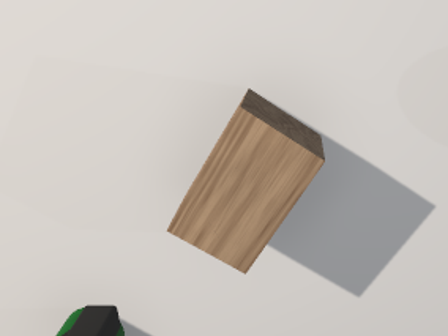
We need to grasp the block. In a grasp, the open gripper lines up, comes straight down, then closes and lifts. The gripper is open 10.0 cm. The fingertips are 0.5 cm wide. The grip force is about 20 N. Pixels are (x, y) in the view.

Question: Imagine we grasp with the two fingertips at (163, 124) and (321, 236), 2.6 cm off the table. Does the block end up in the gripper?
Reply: Yes.
